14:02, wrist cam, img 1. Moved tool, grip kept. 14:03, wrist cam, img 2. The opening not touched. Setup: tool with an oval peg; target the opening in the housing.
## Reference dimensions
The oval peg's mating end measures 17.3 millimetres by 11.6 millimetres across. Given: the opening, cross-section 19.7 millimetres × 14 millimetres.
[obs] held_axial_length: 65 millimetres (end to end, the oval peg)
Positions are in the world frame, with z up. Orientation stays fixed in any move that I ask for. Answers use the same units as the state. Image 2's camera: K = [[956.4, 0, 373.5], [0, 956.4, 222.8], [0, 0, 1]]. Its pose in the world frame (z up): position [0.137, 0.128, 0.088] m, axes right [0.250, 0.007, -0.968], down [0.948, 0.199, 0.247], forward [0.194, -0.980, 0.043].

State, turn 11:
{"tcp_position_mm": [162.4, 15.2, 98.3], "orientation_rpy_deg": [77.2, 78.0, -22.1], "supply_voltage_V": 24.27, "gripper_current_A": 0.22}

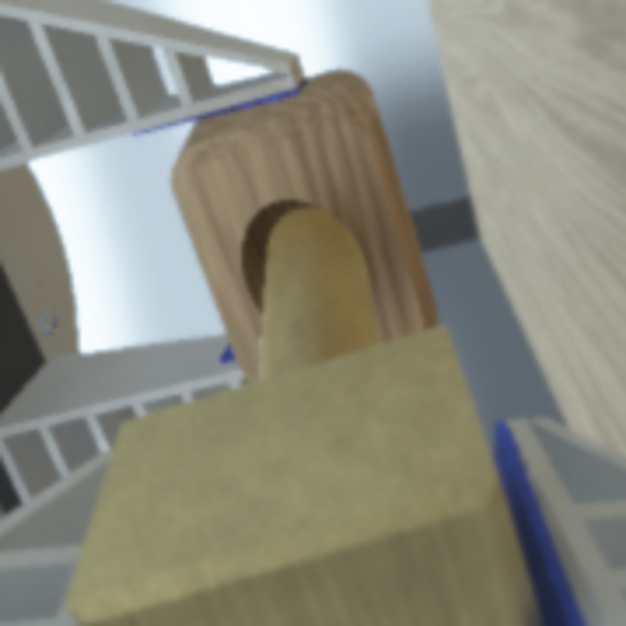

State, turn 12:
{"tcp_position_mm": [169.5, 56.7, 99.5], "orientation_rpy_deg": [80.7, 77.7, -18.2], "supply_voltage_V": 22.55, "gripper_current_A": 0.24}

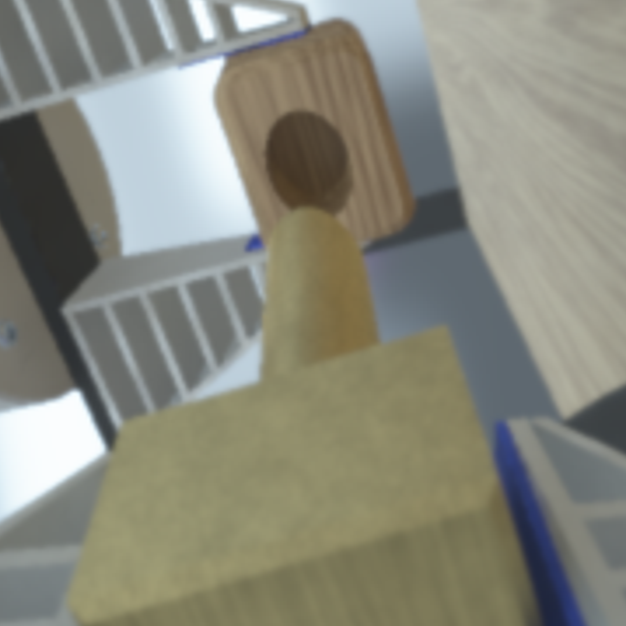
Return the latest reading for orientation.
[80.7, 77.7, -18.2]
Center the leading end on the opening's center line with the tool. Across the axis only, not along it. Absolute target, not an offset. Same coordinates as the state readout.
[169.5, 56.7, 99.8]
